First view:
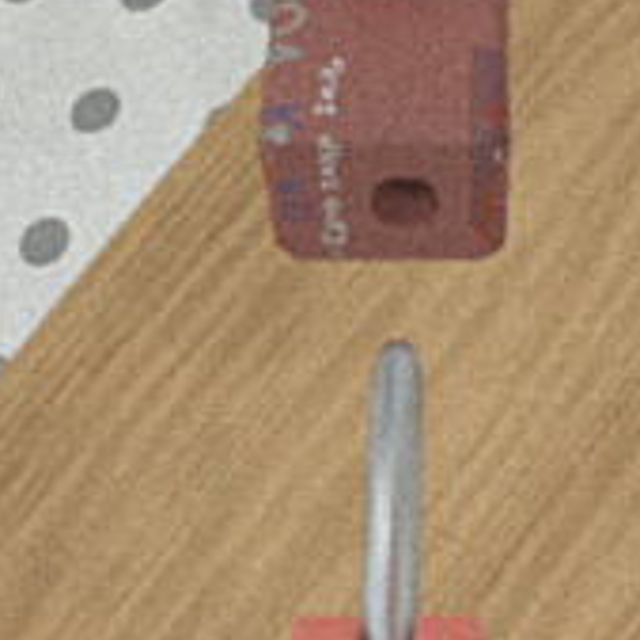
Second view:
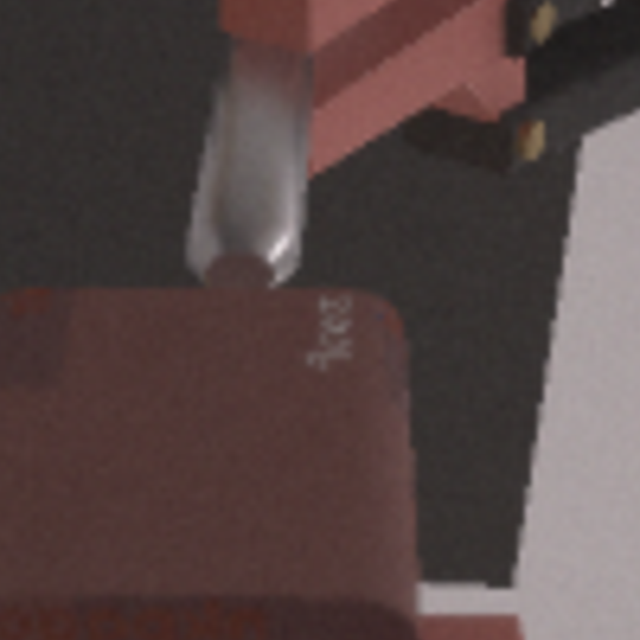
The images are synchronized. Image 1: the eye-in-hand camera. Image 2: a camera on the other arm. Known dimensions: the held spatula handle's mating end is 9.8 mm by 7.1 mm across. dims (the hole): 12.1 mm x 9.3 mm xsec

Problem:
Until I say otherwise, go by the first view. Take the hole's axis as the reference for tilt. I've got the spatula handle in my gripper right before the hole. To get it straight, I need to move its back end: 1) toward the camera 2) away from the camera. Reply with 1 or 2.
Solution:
2
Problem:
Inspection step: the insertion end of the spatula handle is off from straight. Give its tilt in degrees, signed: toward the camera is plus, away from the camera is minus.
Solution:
-2°
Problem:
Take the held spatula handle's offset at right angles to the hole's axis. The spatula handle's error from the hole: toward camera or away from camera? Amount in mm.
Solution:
Toward camera, 2.4 mm.
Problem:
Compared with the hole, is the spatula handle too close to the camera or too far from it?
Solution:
Too close
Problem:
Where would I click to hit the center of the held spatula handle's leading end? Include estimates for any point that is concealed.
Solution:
(398, 351)
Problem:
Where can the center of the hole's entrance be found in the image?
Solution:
(405, 202)
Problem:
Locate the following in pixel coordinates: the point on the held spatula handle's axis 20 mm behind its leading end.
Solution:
(393, 489)
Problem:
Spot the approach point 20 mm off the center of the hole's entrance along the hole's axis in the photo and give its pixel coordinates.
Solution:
(401, 325)
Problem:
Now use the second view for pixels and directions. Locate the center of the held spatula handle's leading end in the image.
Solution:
(240, 275)
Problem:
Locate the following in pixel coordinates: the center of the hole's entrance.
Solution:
(200, 436)
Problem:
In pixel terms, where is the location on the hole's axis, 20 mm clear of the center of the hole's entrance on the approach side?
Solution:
(209, 305)
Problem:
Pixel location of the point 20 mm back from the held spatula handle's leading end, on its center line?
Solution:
(254, 168)
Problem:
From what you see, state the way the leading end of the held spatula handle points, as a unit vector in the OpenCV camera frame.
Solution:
[-0.03, 0.63, -0.78]
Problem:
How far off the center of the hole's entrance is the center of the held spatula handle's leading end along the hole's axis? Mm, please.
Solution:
25.4 mm
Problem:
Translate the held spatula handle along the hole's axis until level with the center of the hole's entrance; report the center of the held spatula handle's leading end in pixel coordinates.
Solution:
(232, 438)
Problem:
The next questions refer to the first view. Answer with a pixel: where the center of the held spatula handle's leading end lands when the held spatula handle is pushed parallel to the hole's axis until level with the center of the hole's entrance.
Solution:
(403, 191)
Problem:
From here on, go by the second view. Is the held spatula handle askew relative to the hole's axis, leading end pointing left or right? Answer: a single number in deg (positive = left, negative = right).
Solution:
2
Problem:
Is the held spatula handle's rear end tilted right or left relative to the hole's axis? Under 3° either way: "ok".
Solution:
ok
